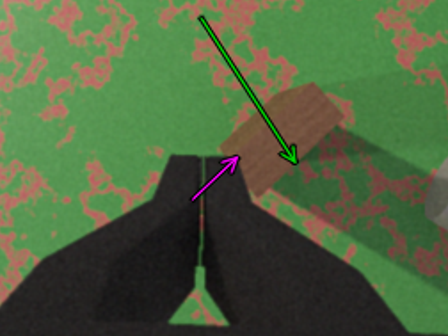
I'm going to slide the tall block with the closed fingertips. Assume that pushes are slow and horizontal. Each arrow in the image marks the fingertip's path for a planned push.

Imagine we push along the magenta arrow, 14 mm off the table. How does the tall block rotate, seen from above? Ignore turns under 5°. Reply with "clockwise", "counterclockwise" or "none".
none
